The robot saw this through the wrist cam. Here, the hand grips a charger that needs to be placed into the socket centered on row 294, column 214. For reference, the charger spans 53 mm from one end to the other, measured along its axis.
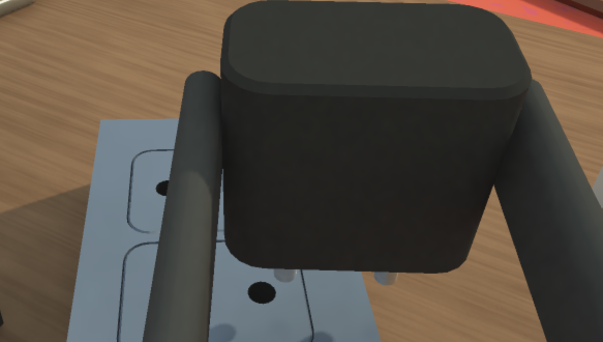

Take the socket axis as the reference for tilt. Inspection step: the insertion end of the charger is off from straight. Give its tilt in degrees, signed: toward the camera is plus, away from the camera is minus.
-5°
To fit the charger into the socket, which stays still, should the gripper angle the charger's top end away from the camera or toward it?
Angle the top end 5 degrees away from the camera.
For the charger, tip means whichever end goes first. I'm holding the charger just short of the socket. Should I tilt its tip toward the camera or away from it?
Toward the camera.
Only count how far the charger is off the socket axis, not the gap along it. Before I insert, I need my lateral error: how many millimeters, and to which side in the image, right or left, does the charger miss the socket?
22.9 mm, right
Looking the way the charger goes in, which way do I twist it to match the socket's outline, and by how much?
Counterclockwise, 6°
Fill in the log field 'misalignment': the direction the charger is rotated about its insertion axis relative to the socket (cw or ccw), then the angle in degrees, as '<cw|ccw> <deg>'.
cw 6
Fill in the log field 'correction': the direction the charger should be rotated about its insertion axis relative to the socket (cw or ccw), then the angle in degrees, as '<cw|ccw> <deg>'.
ccw 6
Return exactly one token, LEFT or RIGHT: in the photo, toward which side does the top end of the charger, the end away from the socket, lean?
LEFT
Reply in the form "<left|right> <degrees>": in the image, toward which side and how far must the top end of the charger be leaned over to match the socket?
right 2
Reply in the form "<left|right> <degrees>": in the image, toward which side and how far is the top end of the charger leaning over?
left 2
